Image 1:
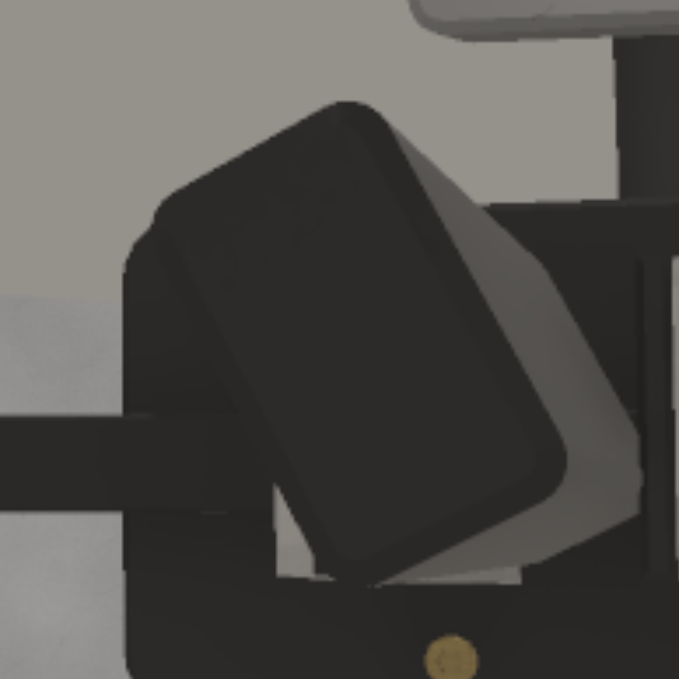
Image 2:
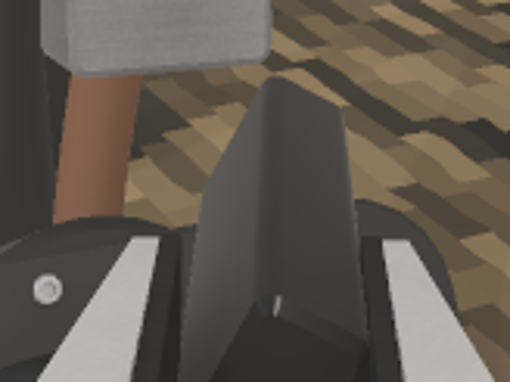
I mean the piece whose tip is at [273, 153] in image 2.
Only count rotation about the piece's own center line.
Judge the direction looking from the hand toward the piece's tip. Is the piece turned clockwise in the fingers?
yes
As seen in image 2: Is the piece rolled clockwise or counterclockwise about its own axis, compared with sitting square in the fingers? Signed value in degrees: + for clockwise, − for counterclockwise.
27.3
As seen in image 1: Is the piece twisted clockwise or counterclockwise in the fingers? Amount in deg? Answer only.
27.3° counterclockwise
